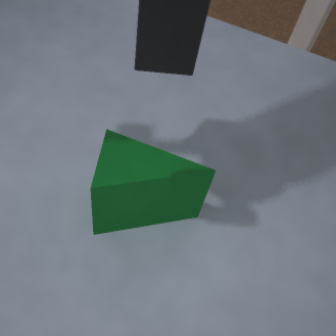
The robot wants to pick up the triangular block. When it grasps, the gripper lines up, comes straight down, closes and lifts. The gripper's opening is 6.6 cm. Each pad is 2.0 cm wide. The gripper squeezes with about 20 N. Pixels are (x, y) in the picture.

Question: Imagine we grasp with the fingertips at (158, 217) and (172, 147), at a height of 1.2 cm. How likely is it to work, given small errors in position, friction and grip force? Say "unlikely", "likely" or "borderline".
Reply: borderline
